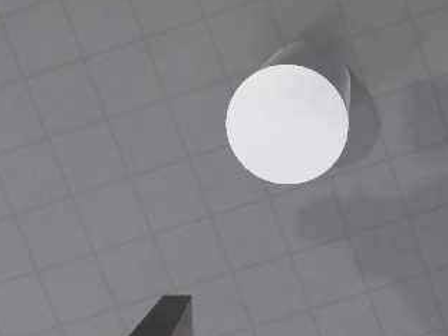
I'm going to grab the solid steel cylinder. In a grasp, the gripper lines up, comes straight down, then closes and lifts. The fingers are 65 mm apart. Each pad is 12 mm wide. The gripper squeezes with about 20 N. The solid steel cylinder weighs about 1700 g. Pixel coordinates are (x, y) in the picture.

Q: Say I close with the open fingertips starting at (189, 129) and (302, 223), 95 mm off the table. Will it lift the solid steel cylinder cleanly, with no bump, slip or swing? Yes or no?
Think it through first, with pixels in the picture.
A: Way in: clear.
Between the pads: nothing. They close 3 mm to the side of it.
Answer: No
